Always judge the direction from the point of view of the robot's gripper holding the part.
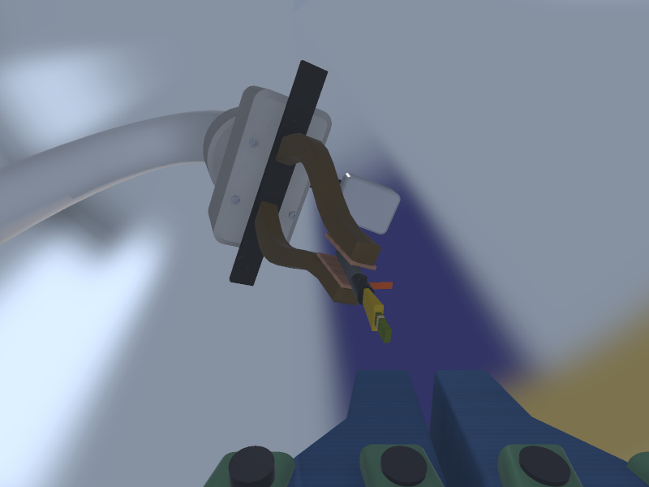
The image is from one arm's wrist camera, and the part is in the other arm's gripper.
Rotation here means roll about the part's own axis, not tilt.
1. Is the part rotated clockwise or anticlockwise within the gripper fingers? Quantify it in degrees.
clockwise, 18 degrees

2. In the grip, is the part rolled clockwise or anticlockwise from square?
clockwise
